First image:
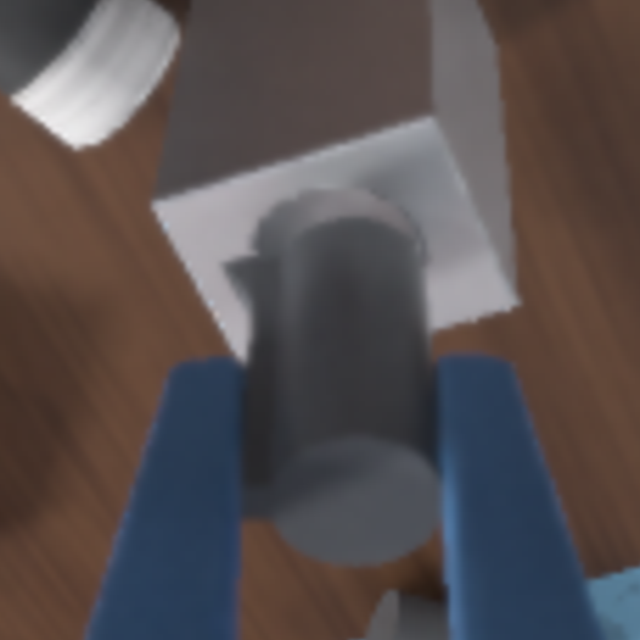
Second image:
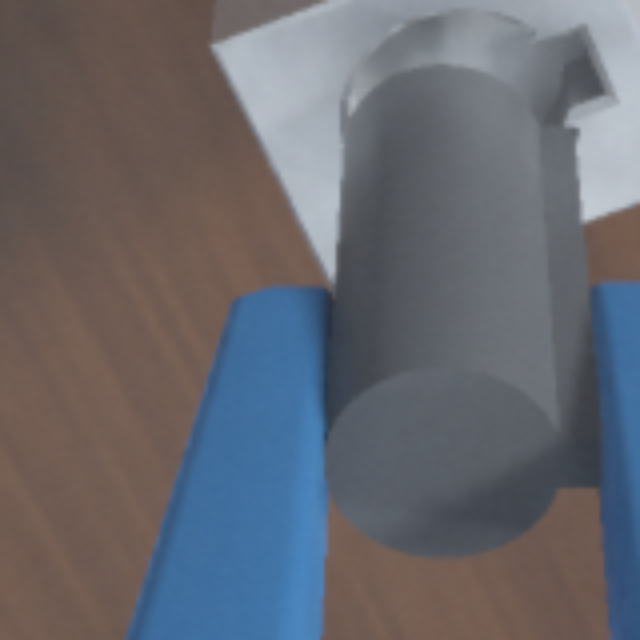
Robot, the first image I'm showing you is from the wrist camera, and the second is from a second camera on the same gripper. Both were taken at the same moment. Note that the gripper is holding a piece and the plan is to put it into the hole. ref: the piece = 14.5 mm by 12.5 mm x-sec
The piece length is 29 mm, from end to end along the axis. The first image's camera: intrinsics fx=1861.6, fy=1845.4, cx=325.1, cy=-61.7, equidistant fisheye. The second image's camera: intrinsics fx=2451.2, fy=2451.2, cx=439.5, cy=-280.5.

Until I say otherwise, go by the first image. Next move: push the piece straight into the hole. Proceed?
Not yet. Swing the piece's rear end 4° away from the camera, pivoting on its leading end. Turn it 21° counterclockwise, as seen from its rear end. Move the piece 1.3 mm left. Then push it straight in.
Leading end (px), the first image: [351, 278]
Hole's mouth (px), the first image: [337, 259]
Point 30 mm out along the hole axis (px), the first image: [326, 504]
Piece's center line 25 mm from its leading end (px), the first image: [356, 469]
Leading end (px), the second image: [442, 149]
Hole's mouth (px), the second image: [460, 117]
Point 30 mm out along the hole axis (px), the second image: [484, 402]
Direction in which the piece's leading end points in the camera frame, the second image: [0.00, -0.40, 0.91]
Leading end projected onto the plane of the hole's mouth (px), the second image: [440, 123]
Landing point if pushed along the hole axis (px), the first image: [352, 255]

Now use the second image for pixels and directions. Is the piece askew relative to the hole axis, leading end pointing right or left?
Right

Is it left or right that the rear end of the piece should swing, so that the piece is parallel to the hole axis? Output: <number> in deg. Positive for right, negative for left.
2
